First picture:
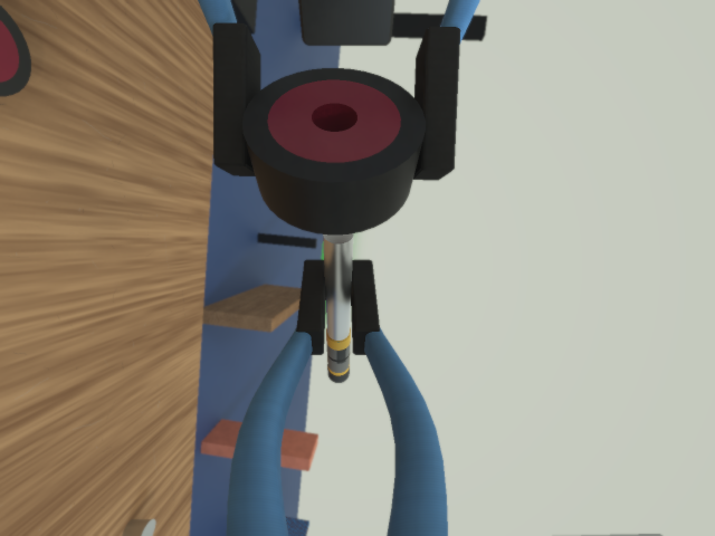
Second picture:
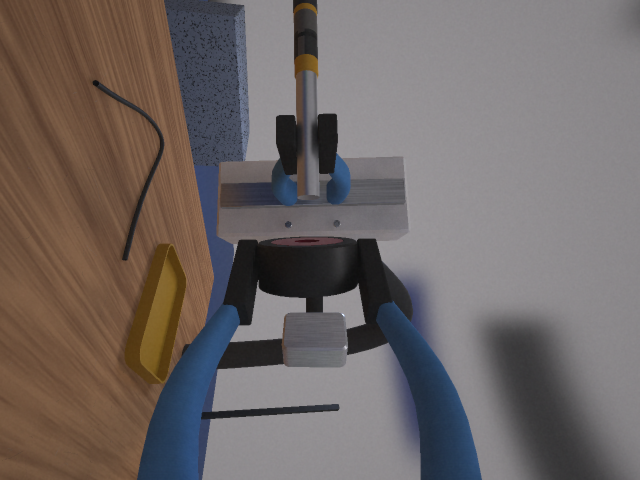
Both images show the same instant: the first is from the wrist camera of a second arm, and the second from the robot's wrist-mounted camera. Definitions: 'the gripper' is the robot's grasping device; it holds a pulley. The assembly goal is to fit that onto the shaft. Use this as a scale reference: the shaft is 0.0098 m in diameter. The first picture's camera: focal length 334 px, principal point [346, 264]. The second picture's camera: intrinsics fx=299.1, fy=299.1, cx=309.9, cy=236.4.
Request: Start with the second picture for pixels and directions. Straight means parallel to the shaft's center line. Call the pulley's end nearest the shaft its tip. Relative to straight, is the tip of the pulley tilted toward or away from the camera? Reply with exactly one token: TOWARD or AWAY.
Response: TOWARD
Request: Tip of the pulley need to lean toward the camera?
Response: No
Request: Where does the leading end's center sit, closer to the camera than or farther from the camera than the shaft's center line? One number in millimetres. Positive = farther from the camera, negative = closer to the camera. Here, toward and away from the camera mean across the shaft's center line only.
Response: -2.0
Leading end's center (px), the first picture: [335, 176]
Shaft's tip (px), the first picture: [338, 233]
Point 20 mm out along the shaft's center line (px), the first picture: [338, 178]
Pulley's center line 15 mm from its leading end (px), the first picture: [334, 129]
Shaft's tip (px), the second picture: [308, 197]
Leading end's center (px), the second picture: [307, 240]
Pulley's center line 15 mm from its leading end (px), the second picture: [308, 275]
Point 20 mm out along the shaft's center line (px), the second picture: [309, 242]
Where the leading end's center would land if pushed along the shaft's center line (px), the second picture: [306, 196]
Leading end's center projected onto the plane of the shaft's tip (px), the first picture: [335, 229]
